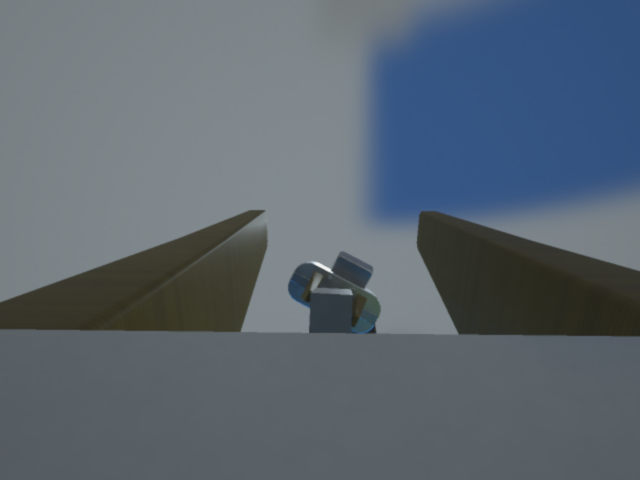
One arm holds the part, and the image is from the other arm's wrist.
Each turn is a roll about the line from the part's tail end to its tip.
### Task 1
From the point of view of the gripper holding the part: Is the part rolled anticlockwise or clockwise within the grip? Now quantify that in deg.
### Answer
clockwise, 25 degrees
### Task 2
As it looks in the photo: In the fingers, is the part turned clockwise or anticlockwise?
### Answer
anticlockwise
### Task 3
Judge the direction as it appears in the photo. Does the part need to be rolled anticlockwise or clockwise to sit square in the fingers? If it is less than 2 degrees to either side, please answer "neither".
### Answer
clockwise
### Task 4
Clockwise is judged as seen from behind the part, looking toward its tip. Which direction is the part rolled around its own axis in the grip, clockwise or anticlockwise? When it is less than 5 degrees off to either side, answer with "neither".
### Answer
clockwise
